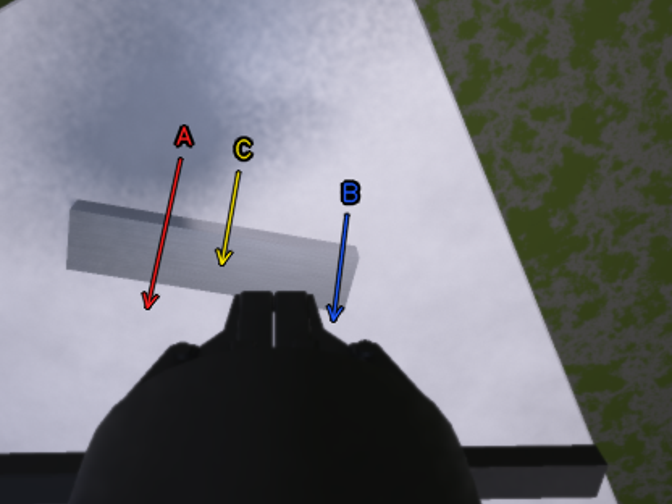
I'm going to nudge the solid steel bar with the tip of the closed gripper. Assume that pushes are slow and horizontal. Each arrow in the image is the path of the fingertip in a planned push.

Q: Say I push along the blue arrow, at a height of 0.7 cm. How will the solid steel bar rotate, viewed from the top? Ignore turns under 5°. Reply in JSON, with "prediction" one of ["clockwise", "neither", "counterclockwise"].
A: {"prediction": "clockwise"}
